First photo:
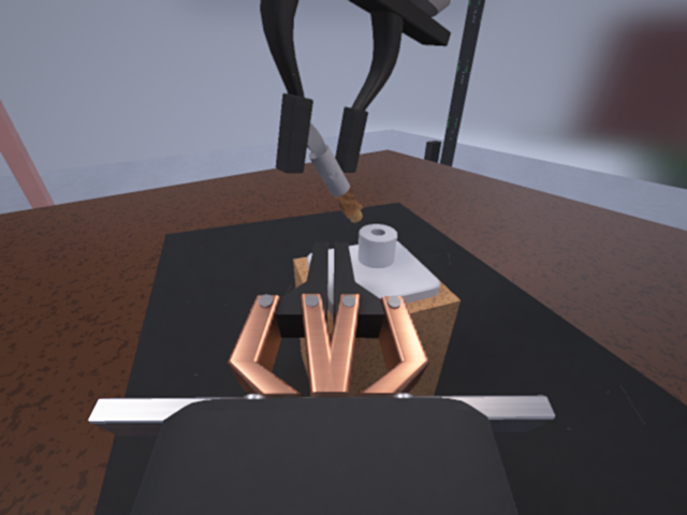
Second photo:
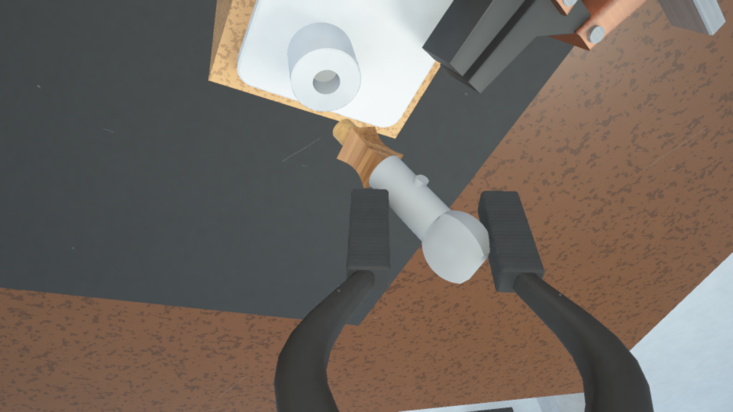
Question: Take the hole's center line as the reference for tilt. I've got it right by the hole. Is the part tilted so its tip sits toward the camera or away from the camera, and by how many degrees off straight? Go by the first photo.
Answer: Tip away from the camera, 16°
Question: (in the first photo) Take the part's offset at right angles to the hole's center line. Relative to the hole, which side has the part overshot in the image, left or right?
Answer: Left
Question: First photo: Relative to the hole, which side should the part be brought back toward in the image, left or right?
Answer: Right
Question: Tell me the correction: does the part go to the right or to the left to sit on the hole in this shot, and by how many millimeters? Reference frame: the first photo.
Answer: To the right, 11 millimeters
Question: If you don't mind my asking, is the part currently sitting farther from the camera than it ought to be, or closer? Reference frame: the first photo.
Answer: farther
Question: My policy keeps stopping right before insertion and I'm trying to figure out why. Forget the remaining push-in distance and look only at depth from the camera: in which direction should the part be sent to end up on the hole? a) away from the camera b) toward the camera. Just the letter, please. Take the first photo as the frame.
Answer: b
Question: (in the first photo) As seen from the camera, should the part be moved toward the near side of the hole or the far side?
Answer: near
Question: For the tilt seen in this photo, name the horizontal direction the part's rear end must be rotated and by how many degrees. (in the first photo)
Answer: Right, 25°
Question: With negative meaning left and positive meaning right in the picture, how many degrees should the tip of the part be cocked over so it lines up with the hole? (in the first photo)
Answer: -25°
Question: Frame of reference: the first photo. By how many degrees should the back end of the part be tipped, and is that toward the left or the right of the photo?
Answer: 25°, toward the right.
